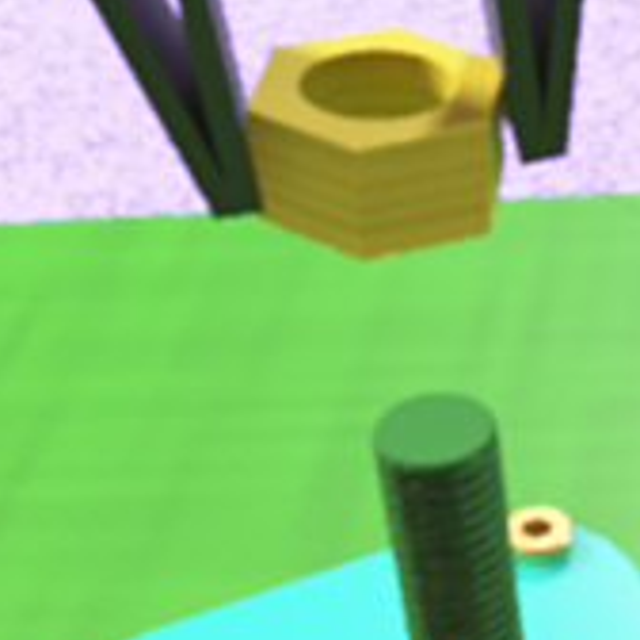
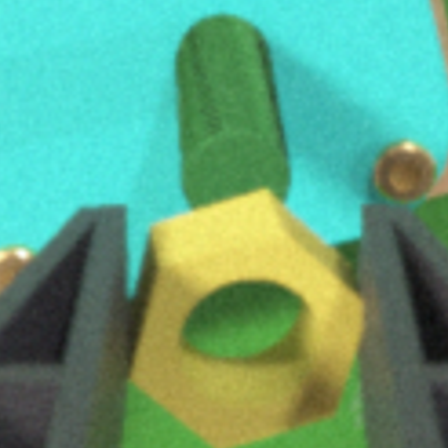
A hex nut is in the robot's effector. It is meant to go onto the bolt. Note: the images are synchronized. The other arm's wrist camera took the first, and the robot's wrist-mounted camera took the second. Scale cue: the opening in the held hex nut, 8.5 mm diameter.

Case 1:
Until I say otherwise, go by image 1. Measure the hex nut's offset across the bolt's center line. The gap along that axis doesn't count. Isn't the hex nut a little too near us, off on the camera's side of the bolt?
Yes
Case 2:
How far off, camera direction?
0.7 mm too close to the camera.
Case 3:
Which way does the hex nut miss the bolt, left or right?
left
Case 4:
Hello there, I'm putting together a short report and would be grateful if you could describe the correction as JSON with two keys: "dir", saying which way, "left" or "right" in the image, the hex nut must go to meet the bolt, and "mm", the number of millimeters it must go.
{"dir": "right", "mm": 0.8}
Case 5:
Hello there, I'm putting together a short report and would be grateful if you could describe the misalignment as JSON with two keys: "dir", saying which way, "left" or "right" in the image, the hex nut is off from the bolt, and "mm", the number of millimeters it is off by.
{"dir": "left", "mm": 0.8}
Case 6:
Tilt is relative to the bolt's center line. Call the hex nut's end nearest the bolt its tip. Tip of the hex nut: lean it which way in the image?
Right
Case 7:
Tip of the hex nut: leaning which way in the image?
Left
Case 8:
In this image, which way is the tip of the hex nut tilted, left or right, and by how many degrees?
Left, 5 degrees
